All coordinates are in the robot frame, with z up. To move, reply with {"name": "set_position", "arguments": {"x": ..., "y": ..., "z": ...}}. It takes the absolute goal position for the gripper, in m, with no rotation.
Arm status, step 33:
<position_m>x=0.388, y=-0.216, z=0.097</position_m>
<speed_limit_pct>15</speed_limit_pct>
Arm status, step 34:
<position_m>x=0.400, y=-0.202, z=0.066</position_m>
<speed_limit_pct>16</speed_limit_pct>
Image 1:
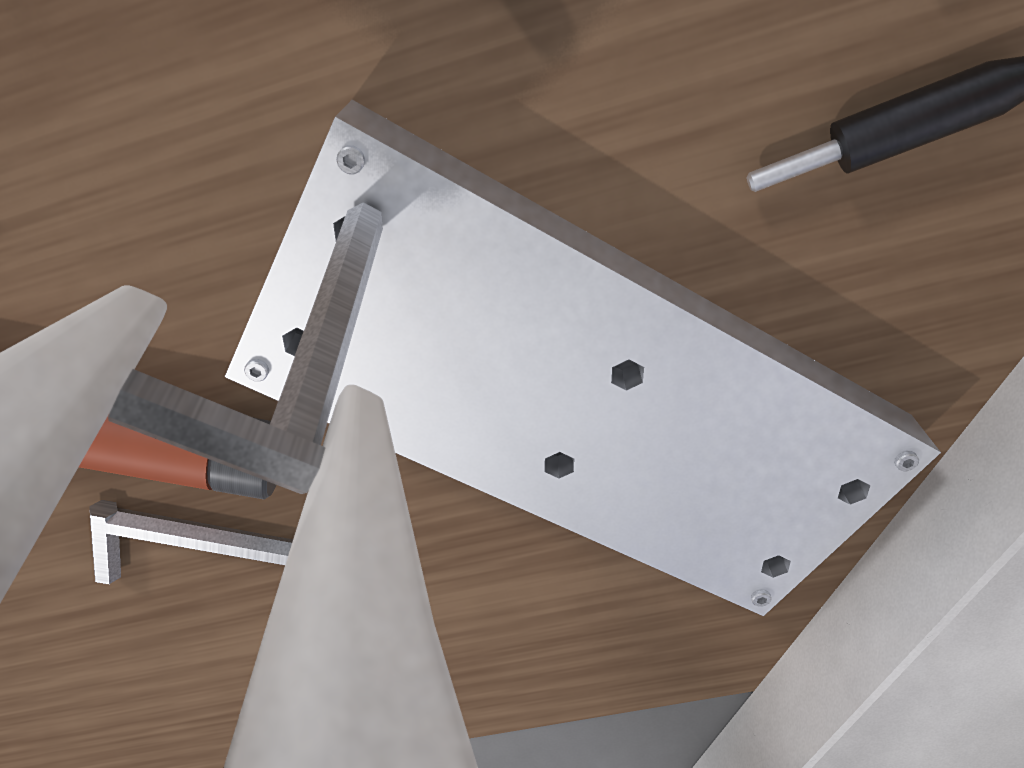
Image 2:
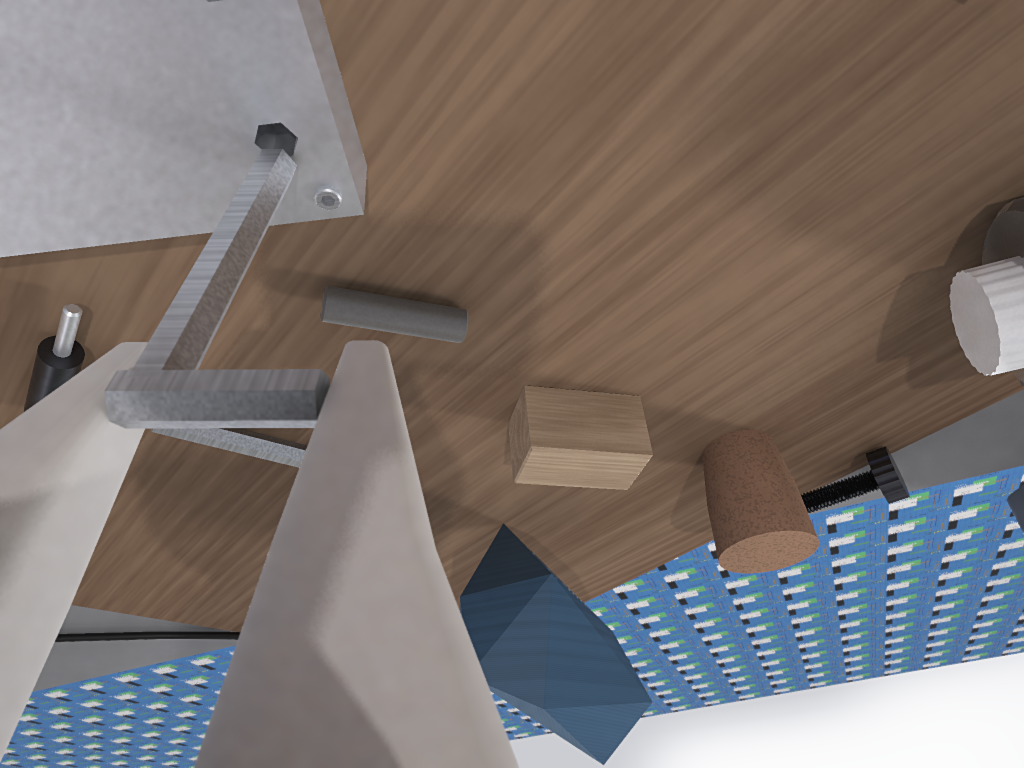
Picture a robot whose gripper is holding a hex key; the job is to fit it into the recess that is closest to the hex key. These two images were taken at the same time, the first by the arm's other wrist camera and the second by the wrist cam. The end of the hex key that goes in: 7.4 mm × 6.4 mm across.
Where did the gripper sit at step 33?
x=0.388, y=-0.216, z=0.097
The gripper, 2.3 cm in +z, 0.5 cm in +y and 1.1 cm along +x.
{"name": "set_position", "arguments": {"x": 0.411, "y": -0.197, "z": 0.089}}
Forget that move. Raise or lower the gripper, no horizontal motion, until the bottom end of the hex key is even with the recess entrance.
{"name": "set_position", "arguments": {"x": 0.400, "y": -0.202, "z": 0.065}}
